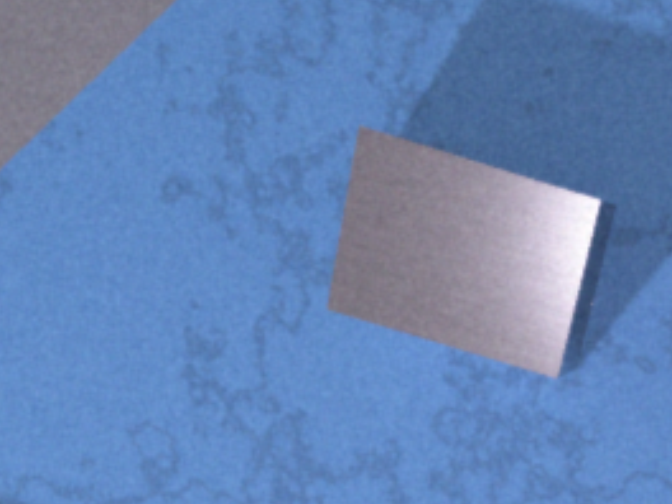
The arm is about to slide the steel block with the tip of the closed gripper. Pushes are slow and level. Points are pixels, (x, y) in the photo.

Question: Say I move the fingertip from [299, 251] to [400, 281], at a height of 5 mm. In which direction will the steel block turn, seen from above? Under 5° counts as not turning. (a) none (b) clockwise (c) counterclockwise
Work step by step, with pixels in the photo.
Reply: In the photo, it goes mostly right.
The center of mass is at [475, 255]. Projected to the push's height, it's at [484, 255].
The push's line passes below the center of mass.
Pushing right, below the center of mass, turns it counterclockwise.
Answer: c
